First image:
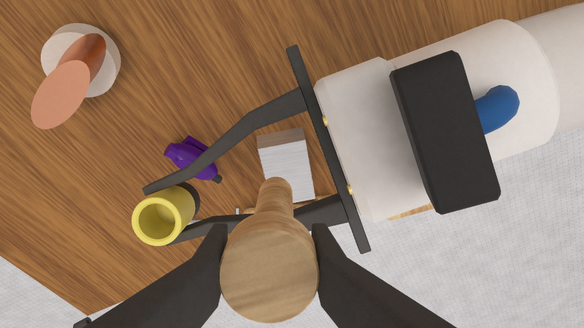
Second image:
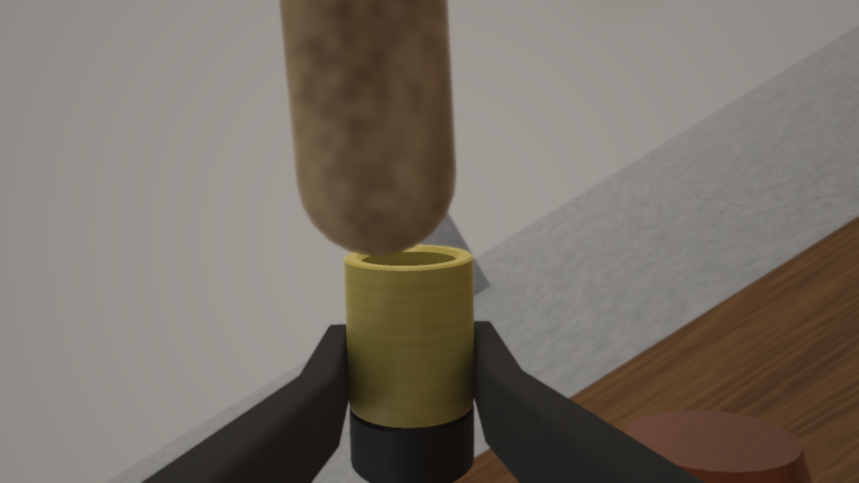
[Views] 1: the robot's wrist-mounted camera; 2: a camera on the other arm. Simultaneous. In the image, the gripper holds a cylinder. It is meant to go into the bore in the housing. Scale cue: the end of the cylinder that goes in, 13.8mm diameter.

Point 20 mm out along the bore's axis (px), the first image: [140, 235]

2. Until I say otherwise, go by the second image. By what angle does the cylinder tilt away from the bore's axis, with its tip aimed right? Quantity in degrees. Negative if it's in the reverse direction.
3
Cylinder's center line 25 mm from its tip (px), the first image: [274, 205]
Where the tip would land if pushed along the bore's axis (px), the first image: [277, 183]
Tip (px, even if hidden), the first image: [276, 189]
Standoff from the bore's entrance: 11.6 mm
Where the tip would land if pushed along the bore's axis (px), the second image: [385, 377]
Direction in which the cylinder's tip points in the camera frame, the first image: [0.00, -0.18, 0.98]

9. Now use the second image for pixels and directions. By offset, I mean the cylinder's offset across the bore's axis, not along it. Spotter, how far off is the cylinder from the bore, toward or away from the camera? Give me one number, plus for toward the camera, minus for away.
+60.5 mm
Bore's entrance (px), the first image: [156, 222]
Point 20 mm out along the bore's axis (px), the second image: [406, 146]
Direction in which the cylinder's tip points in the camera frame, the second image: [0.06, 0.98, 0.18]
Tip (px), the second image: [382, 252]
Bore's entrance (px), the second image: [408, 255]
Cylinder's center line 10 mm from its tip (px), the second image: [374, 139]

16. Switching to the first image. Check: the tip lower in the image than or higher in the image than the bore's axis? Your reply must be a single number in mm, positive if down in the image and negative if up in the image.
-19.0
